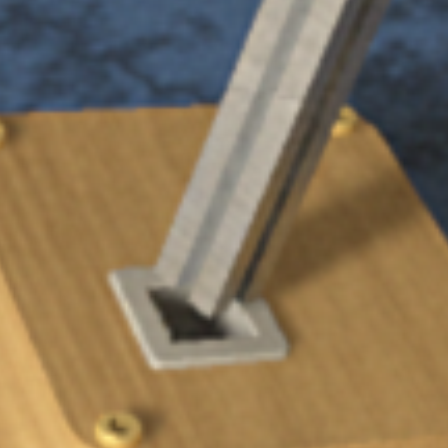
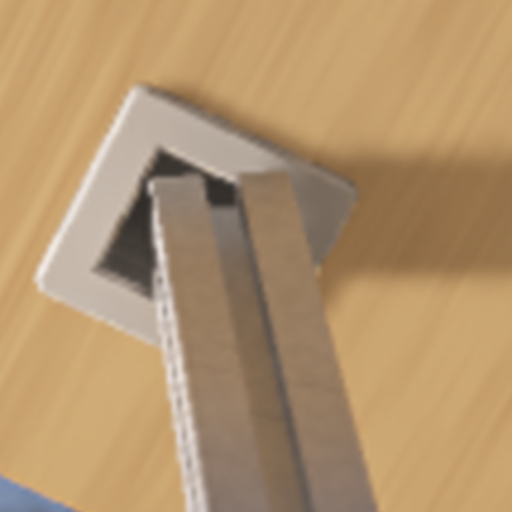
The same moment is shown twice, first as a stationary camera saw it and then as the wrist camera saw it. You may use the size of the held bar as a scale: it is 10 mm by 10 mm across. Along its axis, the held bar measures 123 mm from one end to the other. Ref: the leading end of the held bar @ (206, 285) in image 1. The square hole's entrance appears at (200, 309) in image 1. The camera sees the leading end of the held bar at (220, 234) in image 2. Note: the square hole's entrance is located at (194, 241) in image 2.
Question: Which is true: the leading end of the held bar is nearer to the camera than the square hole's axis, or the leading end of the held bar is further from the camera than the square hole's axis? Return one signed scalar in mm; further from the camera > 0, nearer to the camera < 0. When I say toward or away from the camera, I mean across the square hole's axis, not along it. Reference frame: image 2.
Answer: -2
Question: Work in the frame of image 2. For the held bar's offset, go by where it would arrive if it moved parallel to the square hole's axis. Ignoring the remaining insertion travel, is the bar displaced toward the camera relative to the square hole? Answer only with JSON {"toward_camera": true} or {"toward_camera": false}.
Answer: {"toward_camera": true}
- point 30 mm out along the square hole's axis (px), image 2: (159, 423)
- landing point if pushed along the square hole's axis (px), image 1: (203, 297)
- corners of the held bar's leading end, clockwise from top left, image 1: (153, 271), (204, 254), (259, 299), (209, 318)
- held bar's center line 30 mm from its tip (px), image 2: (263, 441)
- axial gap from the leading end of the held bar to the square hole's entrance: 2 mm
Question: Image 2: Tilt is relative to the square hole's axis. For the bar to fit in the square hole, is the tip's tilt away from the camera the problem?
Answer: No
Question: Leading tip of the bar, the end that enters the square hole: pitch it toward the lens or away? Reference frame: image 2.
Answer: Away
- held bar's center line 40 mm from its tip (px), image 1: (319, 19)
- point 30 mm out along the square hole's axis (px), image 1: (246, 115)
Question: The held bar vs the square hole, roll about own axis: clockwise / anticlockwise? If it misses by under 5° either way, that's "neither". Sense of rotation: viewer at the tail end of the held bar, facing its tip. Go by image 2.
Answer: anticlockwise
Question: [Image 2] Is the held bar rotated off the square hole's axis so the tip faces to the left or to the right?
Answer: left
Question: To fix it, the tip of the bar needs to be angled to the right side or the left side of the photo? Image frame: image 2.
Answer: It needs to be angled to the right side.
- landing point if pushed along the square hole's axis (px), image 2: (222, 224)
